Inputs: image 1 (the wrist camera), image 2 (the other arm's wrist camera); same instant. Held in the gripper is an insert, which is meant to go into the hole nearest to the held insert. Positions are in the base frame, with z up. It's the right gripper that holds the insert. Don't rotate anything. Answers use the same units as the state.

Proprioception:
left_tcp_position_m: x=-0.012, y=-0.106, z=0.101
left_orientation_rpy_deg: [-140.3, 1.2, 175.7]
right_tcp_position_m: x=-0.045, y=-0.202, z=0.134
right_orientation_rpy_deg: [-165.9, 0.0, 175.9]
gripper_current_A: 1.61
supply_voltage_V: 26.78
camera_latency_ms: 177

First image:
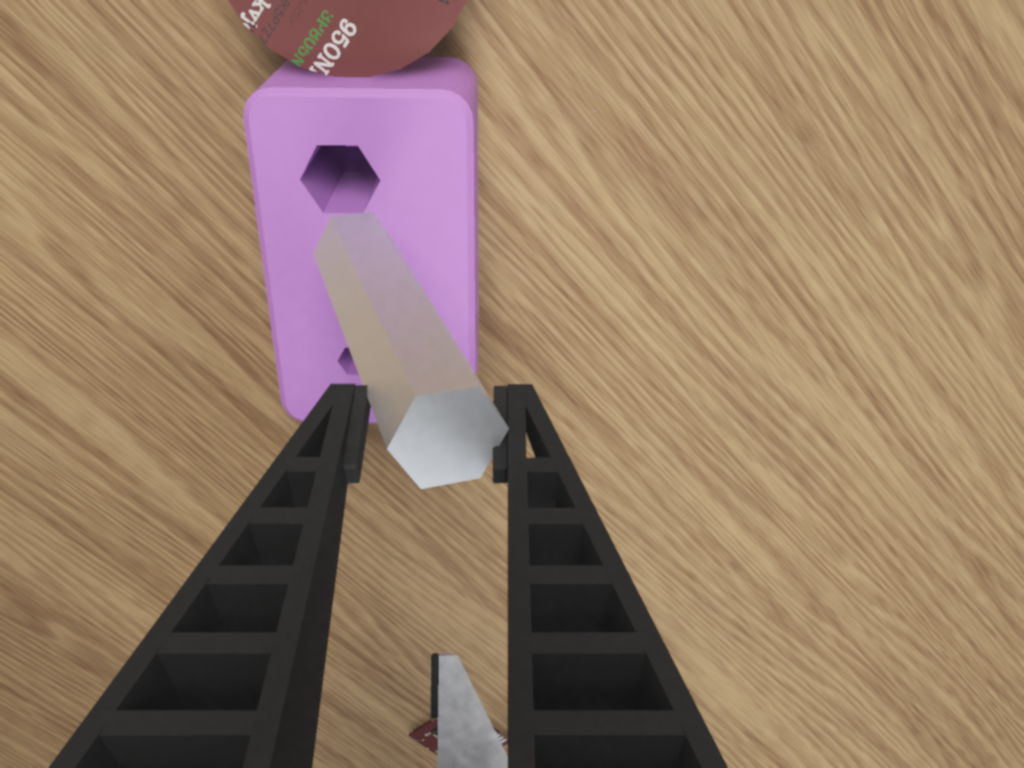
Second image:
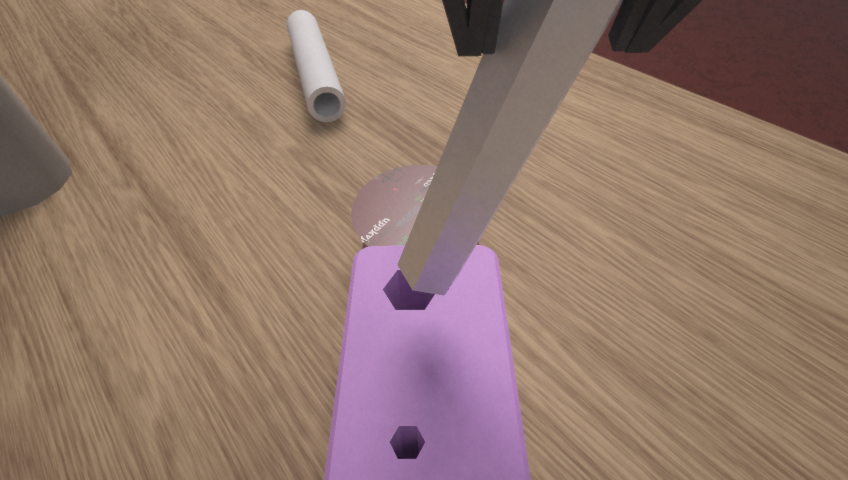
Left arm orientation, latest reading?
[-140.3, 1.2, 175.7]

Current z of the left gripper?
0.101 m
